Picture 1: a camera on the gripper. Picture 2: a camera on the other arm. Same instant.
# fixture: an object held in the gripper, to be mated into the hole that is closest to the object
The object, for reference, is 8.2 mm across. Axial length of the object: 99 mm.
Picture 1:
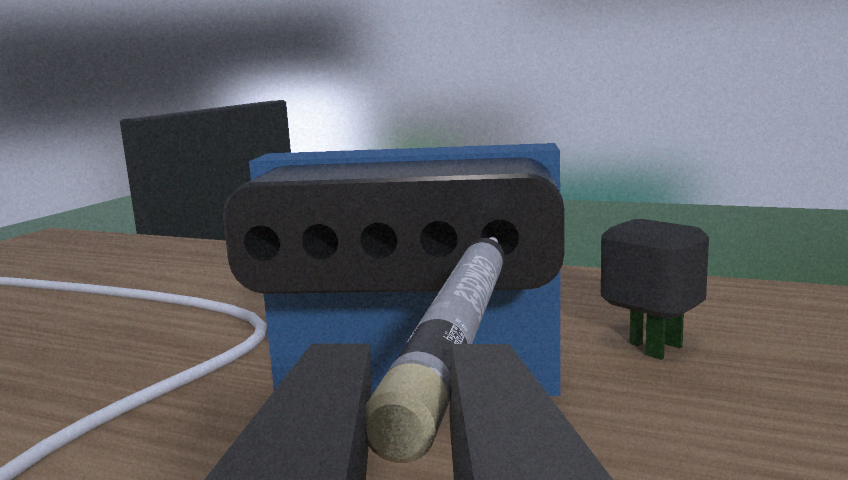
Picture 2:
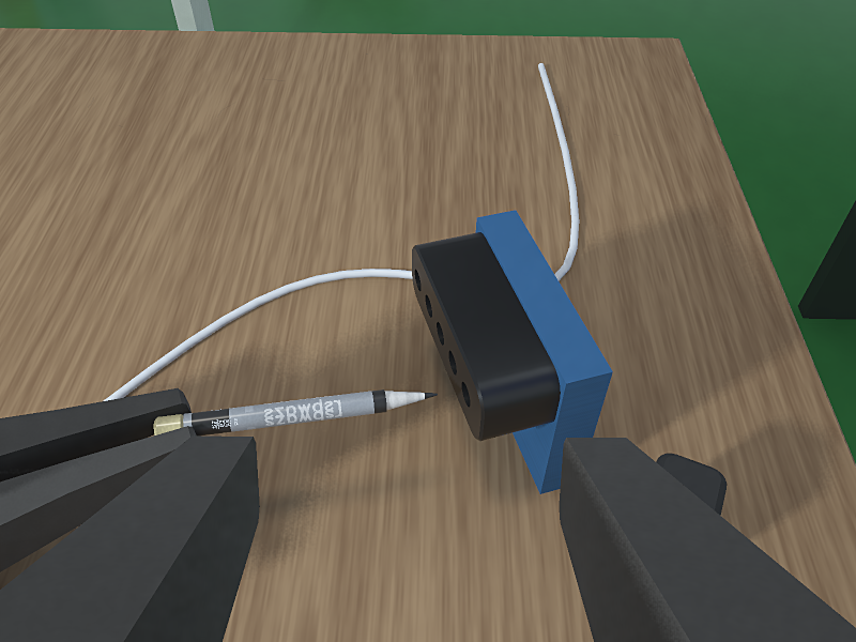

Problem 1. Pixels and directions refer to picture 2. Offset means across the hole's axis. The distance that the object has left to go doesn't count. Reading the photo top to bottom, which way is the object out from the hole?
Toward the top
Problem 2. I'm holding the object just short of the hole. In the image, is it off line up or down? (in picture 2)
up
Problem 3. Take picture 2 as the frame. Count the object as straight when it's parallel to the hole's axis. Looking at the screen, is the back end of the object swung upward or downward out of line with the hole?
upward
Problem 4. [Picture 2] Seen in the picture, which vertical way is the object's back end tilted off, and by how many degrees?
Up, 6.6°
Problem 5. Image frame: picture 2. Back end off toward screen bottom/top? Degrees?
Toward screen top, 6.6°
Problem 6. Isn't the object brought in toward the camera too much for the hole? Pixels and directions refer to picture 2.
Yes
